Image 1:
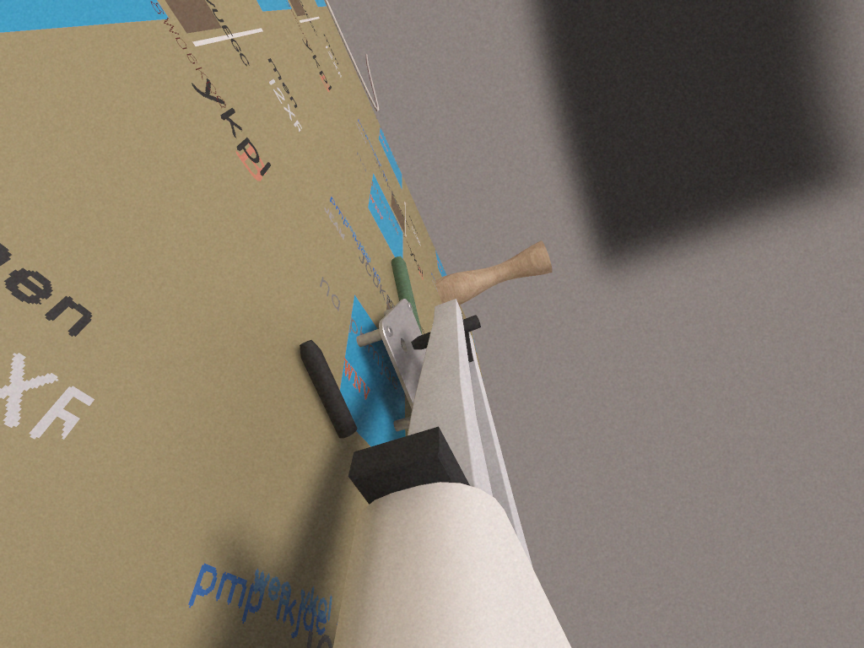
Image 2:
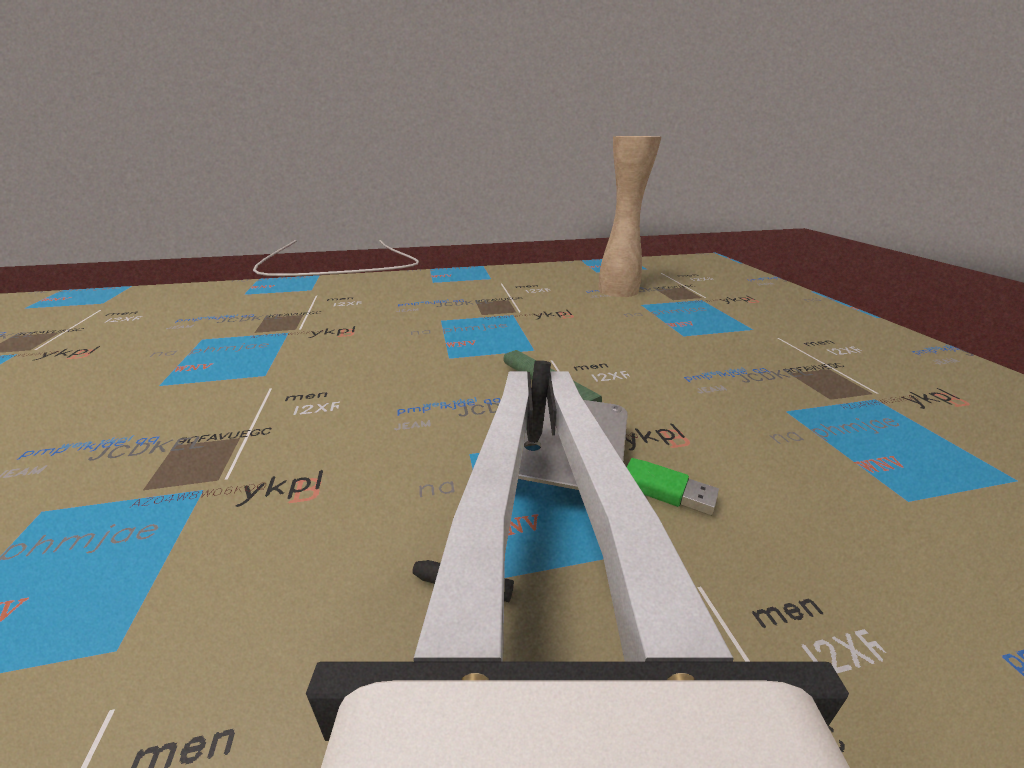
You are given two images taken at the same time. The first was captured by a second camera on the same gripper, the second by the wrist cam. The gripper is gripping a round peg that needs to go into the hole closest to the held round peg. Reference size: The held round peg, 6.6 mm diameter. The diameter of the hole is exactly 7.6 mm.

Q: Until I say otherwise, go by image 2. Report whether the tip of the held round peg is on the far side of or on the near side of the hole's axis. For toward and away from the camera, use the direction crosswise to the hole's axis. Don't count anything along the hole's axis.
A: Near side
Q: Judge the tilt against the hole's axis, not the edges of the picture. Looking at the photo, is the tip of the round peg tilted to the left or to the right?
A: To the left.
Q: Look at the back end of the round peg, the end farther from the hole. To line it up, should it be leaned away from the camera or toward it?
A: Toward it
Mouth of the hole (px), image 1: [403, 345]
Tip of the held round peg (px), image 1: [412, 345]
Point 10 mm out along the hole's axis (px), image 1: [423, 339]
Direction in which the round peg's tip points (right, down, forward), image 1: [-0.93, 0.35, -0.08]
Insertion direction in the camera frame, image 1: [-0.93, 0.32, 0.20]
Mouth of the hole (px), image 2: [532, 445]
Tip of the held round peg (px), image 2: [533, 440]
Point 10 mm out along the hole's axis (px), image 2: [533, 425]
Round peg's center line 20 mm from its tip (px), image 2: [538, 394]
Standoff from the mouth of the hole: 5 mm
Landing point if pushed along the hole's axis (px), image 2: [532, 449]
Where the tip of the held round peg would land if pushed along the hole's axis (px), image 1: [403, 348]
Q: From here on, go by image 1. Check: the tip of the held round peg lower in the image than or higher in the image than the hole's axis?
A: Lower
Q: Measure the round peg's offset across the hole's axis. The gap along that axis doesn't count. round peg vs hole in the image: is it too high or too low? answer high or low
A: low
